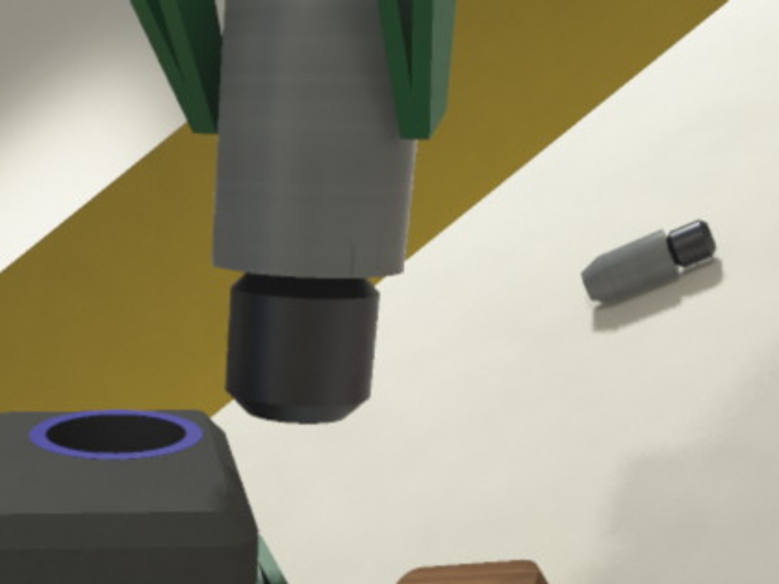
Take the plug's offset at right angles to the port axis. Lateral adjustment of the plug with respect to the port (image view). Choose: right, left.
Left
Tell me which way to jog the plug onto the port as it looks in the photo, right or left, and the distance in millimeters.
Left, 17.8 millimeters
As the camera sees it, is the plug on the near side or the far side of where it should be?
the near side
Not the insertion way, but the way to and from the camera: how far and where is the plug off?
2.5 mm too close to the camera
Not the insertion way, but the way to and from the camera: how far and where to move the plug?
2.5 mm farther from the camera
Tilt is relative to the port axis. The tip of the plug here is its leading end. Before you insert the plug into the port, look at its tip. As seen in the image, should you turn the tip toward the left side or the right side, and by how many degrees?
The right side, 2 degrees
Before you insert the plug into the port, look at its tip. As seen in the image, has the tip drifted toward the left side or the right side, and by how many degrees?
The left side, 2 degrees
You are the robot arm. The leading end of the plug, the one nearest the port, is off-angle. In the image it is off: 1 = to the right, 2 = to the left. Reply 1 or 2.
2
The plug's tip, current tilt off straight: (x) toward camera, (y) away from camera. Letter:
x
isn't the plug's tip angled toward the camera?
yes
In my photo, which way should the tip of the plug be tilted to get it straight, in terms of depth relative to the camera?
Away from the camera
